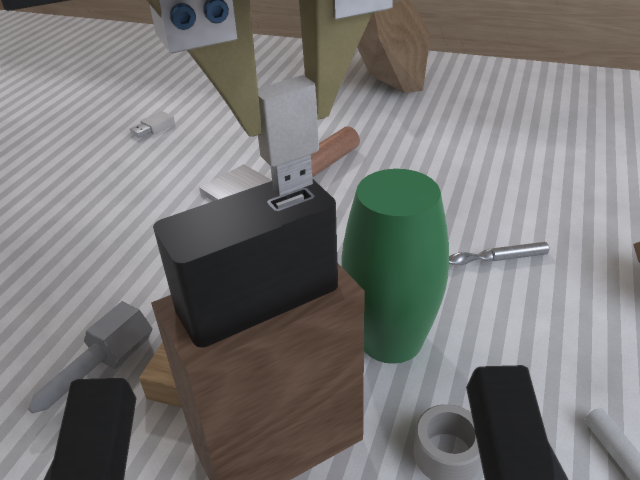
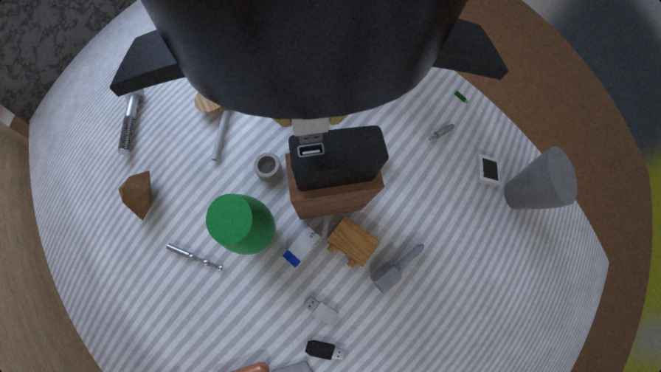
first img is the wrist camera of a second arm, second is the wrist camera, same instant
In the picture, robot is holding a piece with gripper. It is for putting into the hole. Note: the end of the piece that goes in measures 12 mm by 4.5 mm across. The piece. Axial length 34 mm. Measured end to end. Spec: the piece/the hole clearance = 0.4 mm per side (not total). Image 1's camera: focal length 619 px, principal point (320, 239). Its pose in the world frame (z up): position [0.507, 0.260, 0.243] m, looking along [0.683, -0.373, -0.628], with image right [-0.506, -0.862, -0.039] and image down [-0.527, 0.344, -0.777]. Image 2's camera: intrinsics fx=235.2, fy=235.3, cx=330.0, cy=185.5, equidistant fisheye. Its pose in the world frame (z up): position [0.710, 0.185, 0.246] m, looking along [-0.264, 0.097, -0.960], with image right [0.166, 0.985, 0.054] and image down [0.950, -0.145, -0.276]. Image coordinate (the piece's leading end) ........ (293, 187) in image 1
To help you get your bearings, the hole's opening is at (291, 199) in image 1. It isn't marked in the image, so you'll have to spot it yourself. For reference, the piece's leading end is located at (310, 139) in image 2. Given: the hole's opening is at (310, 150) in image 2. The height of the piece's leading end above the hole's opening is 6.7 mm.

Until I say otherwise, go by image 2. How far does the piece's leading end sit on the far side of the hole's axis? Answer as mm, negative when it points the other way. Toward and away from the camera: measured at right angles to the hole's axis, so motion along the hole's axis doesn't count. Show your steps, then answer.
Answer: Image 2: lower end at (310, 139), hole at (310, 150)
Image 1: lower end at (293, 187), hole at (291, 199)
Let g be the gap along the axis, d the offset away from image 2's camera, and s the offset to the right in image 2
s ≈ 0.2 mm
In image 2 it looks 5.8 mm out along the axis: 0.42 g + 0.91 d = 5.8
In image 1 it looks 3.7 mm out along the axis: 0.82 g - 0.54 d - 0.2 s = 3.7
Solving: g = 6.7 mm, d = 3.3 mm
=> 3.3
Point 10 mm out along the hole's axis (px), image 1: (288, 173)
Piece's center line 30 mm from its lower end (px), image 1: (285, 99)
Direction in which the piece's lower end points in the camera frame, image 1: [0.05, 0.77, 0.63]
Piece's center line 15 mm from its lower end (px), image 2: (310, 124)
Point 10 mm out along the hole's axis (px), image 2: (310, 141)
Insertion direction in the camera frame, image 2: [-0.05, 0.28, 0.96]
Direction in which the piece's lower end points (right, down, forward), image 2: [-0.07, 0.28, 0.96]
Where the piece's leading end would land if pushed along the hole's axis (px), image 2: (310, 144)
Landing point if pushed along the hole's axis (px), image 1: (294, 204)

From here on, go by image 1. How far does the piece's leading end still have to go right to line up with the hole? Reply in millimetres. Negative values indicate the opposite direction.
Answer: -1.0

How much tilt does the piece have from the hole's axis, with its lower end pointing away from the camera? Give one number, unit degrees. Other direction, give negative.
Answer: 0

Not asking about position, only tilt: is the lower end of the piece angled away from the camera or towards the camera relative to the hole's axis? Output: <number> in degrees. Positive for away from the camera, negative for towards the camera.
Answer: 0
